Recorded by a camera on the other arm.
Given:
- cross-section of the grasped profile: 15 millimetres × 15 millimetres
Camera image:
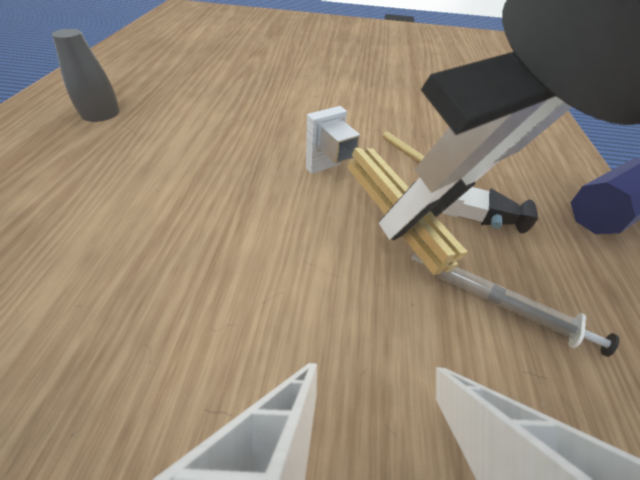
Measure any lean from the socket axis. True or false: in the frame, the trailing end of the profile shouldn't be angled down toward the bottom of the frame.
True
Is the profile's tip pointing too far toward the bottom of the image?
No
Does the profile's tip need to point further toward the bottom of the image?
Yes
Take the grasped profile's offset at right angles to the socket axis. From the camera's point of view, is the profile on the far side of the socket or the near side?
The far side
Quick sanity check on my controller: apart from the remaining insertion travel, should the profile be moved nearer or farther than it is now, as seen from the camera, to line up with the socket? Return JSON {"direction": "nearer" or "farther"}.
{"direction": "nearer"}
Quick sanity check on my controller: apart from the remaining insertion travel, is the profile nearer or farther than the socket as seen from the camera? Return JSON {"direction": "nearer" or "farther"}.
{"direction": "farther"}
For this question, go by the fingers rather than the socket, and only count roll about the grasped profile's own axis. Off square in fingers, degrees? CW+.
+14°
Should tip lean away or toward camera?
toward
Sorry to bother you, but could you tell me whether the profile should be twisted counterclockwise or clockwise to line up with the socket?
Counterclockwise
